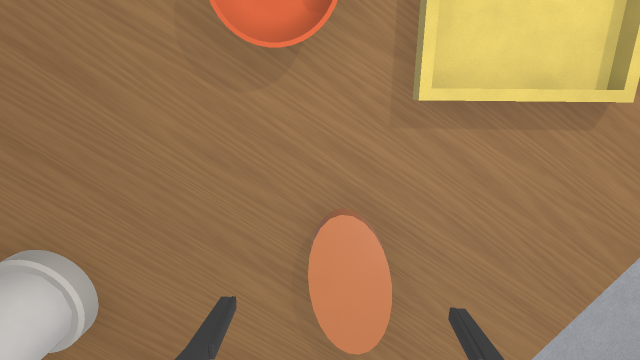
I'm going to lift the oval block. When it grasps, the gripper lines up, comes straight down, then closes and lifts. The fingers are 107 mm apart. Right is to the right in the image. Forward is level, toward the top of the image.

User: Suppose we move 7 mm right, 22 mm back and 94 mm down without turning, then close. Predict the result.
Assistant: It's held firmly, and lifts cleanly.
